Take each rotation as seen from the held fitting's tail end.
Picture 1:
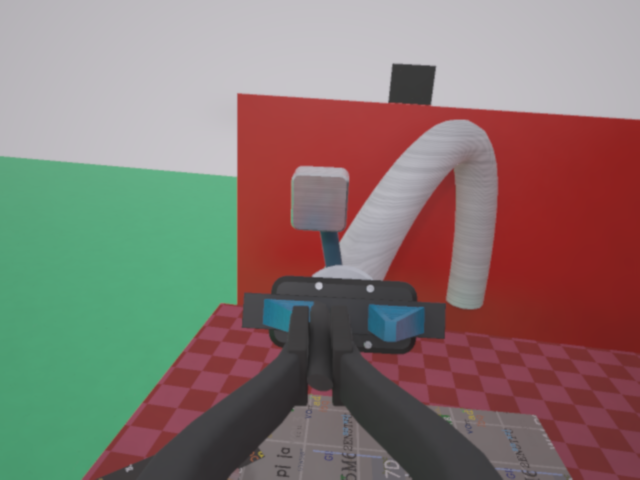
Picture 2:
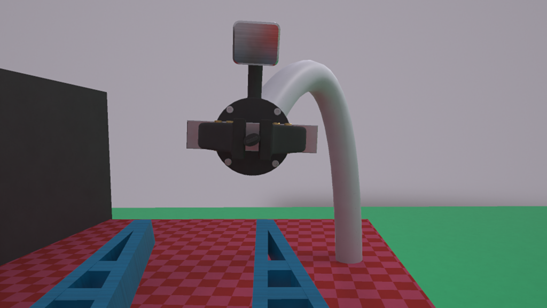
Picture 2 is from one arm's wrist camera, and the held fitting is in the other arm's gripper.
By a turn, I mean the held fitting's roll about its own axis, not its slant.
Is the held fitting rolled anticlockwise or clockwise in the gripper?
clockwise
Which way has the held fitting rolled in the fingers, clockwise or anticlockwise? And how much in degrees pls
clockwise, 25 degrees
